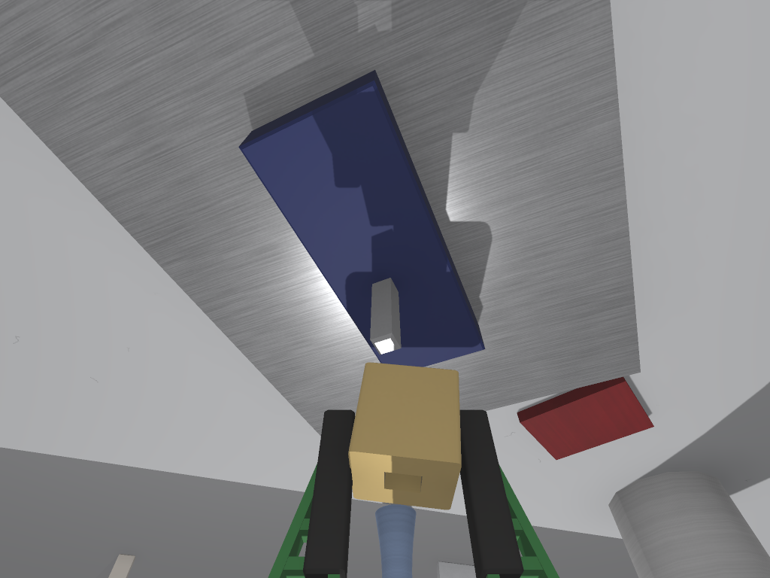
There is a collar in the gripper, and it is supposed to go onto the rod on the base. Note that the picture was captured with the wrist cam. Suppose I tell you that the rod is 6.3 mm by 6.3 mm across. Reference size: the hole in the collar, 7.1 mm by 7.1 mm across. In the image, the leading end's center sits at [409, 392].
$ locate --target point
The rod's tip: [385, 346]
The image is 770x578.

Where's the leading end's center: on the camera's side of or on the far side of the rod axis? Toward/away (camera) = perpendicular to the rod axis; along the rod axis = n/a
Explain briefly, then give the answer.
Leading end at [409, 392], rod at [385, 346]
Gap along the axis ≈ 17.6 mm
Pushed straight on, it lands at [406, 337]
Its miss has a component of 7.9 px towards the camera
Scale that way ≈ 2.69 px/mm
Offset = 7.9 / 2.69 = 2.9 mm
So: Camera's side
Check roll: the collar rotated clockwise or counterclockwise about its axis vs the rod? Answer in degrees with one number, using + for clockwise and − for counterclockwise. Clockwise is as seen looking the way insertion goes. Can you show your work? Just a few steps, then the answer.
Across its leading end, its midline runs from [366, 388] to [454, 397]
Matched to the rod, that would run from [370, 399] to [452, 386]
So it's rolled about 24° clockwise
So: 24
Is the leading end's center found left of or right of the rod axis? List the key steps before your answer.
Leading end at [409, 392], rod at [385, 346]
Gap along the axis ≈ 17.6 mm
Pushed straight on, it lands at [406, 337]
Its miss has a component of 20.9 px right
Scale that way ≈ 3.8 px/mm
Offset = 20.9 / 3.8 = 5.5 mm
So: Right
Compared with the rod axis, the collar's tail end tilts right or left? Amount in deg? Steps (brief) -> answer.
Leading end at [409, 392]
20 mm back along its center line: [402, 481]
If it were straight, that would be at [415, 480]
The difference has a component of 12.6 px left
At about 5.3 px/mm, that's 12.6 / 5.3 = 2.4 mm
Its tail end leans asin(2.4 / 20) = 7° that way, so its leading end points right
So: Left, 7°
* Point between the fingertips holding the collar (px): [404, 419]
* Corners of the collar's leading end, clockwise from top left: [365, 360], [459, 369], [449, 421], [367, 413]
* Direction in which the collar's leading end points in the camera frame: [0.12, -0.64, 0.76]
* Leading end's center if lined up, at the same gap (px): [386, 401]
